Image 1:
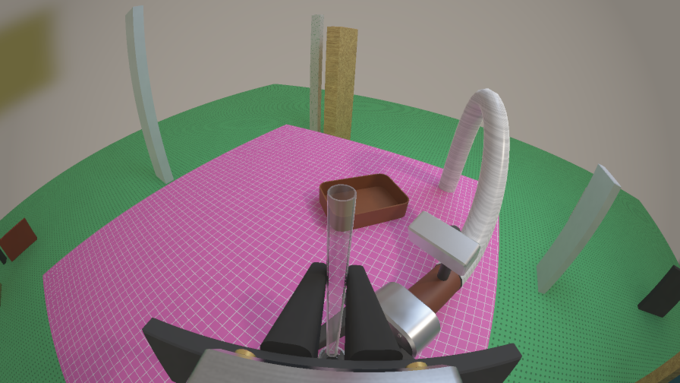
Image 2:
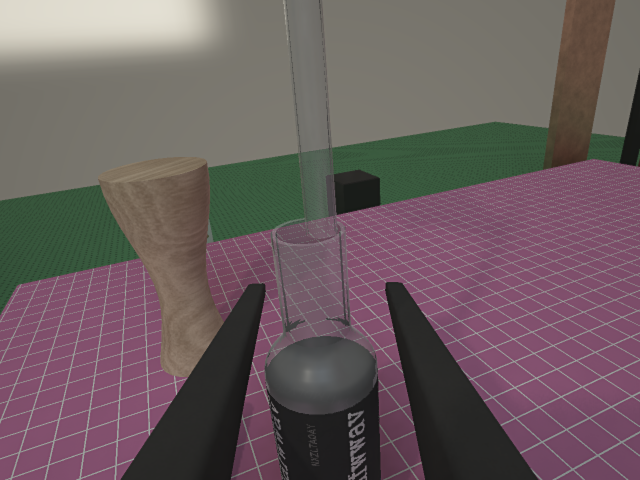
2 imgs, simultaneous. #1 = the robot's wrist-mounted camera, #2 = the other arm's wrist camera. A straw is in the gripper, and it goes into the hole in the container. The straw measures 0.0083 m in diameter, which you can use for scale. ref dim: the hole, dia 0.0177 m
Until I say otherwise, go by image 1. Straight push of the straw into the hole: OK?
Not yet. Shift the straw 4.4 mm nearer to the camera. Then slide it straight in.

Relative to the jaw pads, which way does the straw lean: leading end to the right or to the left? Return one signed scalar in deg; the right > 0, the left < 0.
0

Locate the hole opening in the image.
[332, 357]

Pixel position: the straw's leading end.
[332, 352]

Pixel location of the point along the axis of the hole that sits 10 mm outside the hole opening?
[332, 354]

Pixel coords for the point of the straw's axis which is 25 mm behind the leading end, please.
[332, 341]

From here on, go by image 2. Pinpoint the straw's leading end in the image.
[321, 232]

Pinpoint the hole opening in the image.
[307, 230]

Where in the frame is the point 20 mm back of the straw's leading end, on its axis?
[315, 157]

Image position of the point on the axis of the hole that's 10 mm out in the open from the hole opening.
[304, 195]

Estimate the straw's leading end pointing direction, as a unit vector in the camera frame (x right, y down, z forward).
[0.08, 0.92, 0.39]

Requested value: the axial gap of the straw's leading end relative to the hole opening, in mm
0.2 mm

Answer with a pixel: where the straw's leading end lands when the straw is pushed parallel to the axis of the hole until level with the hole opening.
[321, 233]

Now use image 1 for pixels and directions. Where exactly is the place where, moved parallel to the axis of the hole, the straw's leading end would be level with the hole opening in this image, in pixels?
[332, 352]
